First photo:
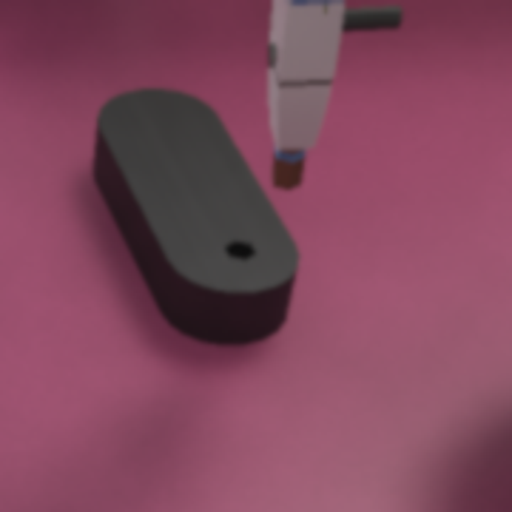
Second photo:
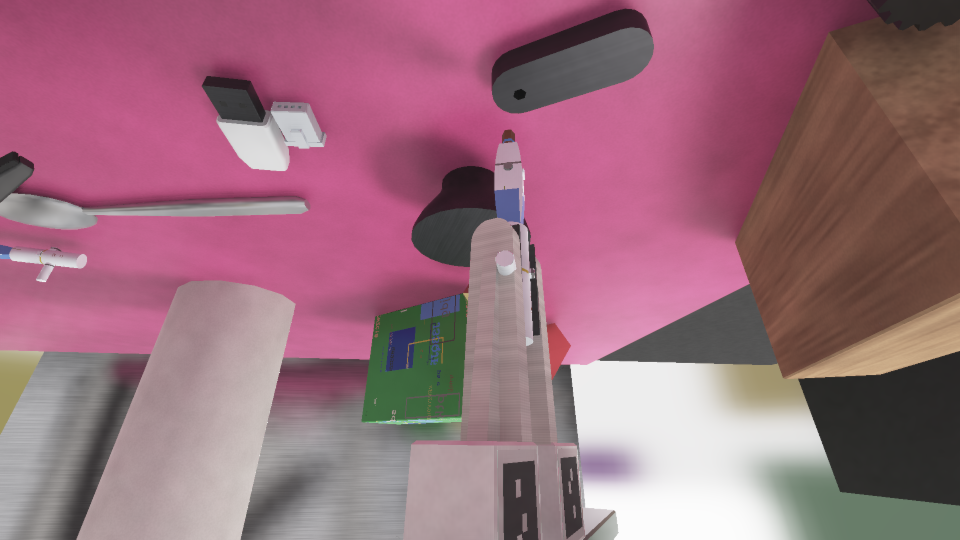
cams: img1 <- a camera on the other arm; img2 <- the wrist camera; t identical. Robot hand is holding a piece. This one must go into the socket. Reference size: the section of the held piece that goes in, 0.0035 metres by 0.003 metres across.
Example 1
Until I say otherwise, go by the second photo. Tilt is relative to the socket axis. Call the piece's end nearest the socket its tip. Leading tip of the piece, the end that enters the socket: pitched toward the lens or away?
Away
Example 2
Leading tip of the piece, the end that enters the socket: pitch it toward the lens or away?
Toward the lens
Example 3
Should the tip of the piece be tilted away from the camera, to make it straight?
No
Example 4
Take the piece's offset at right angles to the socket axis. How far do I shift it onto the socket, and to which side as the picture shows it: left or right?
3.8 mm to the right
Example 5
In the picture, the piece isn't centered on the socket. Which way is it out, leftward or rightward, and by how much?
Leftward, 3.8 mm
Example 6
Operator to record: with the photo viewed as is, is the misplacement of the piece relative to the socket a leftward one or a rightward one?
Leftward
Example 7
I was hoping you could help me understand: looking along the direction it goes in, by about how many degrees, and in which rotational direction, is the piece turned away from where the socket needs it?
12° clockwise
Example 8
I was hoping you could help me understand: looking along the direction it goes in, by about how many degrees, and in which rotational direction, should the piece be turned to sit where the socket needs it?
12° counterclockwise
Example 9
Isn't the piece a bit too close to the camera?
No
